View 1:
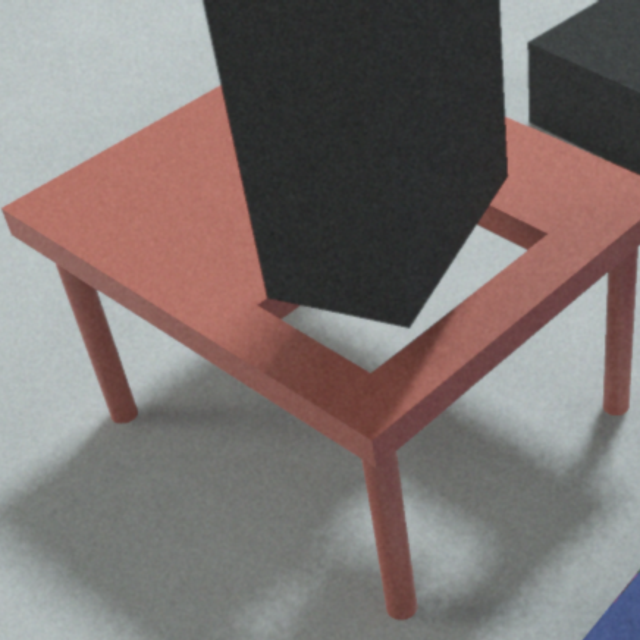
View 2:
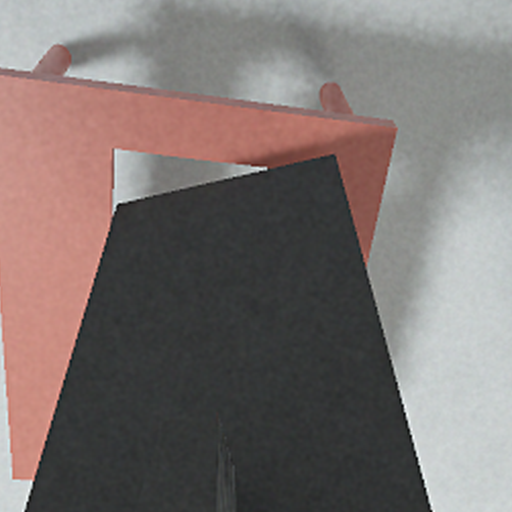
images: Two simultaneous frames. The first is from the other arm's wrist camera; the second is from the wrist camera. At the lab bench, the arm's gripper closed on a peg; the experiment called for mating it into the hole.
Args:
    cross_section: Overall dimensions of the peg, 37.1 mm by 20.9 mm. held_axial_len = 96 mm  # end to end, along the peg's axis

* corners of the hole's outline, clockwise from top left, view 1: (256, 305), (437, 179), (548, 233), (370, 372)
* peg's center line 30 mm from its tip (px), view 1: (369, 37)
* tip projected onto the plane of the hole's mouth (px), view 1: (399, 283)

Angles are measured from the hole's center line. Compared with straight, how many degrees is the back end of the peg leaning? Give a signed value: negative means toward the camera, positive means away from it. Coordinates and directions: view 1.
+2°

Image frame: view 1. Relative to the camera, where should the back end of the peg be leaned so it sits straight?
Toward the camera

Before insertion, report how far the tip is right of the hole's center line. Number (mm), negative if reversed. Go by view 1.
-1
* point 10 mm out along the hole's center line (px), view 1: (400, 213)

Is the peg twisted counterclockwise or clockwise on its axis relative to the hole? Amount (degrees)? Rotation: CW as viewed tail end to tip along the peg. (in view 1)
counterclockwise, 20 deg

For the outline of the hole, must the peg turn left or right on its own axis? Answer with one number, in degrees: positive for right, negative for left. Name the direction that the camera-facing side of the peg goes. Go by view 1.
-20
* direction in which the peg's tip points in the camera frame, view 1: [0.02, 0.71, 0.70]
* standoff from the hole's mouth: 9 mm
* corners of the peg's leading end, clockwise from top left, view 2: (116, 204), (335, 153), (352, 274), (152, 316)
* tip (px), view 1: (394, 234)
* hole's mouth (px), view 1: (406, 268)

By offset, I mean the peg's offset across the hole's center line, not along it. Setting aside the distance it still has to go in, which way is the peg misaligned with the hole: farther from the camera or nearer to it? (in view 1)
Nearer

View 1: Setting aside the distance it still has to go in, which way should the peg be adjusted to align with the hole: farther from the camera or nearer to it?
Farther

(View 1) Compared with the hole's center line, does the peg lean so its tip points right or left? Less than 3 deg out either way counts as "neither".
neither

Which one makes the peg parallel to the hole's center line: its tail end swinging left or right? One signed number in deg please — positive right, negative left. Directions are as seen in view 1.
0
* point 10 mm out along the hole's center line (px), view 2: (218, 249)
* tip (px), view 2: (238, 240)
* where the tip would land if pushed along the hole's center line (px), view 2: (236, 222)
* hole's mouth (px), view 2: (218, 228)

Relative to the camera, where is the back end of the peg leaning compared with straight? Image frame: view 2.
Away from the camera

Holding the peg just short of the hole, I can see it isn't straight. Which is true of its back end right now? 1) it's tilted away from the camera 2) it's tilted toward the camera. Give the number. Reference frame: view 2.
1
